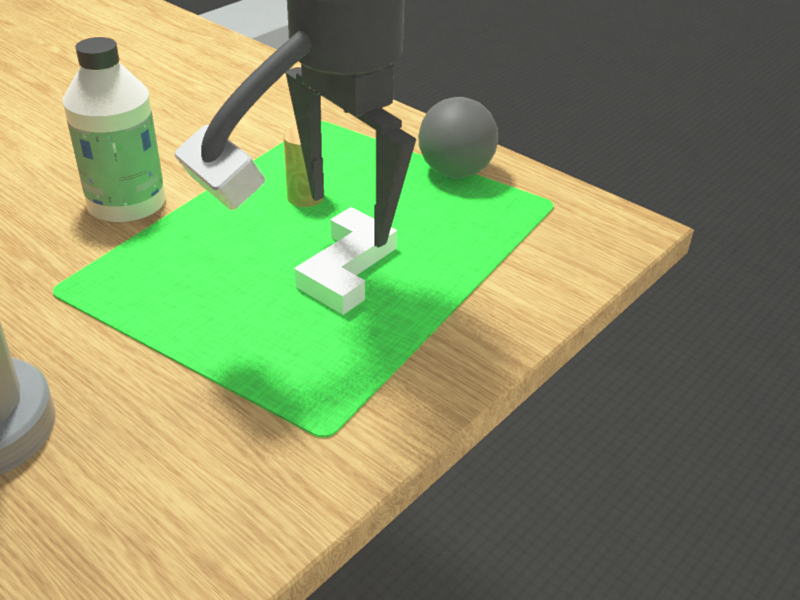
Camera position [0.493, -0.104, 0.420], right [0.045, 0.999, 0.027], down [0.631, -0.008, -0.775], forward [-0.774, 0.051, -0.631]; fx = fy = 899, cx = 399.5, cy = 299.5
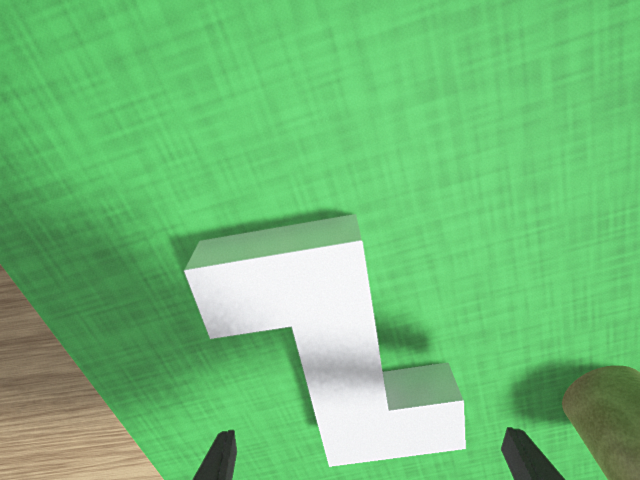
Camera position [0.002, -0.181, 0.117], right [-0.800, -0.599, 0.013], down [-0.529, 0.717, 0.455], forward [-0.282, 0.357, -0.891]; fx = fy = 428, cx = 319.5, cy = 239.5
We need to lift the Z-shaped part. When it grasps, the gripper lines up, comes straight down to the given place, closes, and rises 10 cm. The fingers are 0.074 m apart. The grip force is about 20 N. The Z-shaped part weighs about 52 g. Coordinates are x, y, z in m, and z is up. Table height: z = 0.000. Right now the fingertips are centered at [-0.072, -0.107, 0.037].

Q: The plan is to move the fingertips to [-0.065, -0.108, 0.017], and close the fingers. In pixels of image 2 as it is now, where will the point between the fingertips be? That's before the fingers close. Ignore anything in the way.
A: [347, 372]

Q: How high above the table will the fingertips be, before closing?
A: 0.017 m

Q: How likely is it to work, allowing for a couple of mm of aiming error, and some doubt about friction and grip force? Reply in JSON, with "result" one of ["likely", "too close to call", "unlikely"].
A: {"result": "too close to call"}

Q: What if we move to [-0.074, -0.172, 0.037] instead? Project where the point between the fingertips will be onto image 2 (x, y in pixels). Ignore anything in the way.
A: [563, 282]

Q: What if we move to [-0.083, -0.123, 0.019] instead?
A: [422, 374]
